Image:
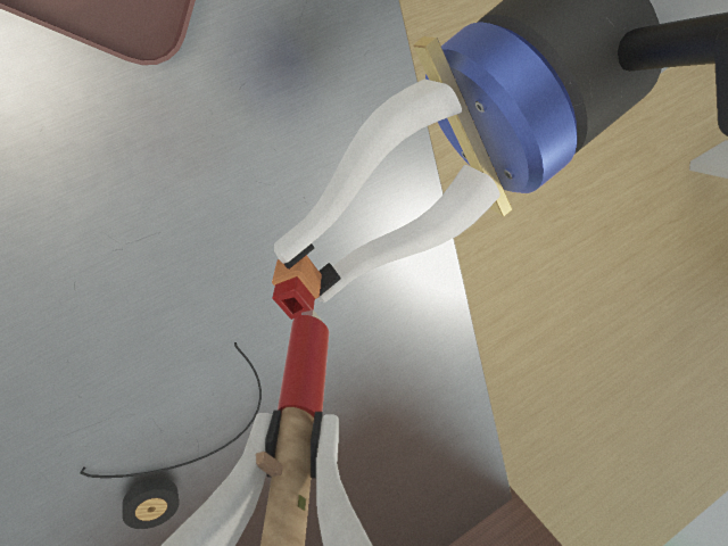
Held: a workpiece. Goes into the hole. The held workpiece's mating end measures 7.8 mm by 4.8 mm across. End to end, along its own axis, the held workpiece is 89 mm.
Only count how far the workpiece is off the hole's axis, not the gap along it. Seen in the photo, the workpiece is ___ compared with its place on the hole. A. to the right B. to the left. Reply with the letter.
A
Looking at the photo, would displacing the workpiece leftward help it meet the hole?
Yes
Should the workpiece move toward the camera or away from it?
away
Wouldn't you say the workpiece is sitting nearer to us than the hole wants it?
Yes
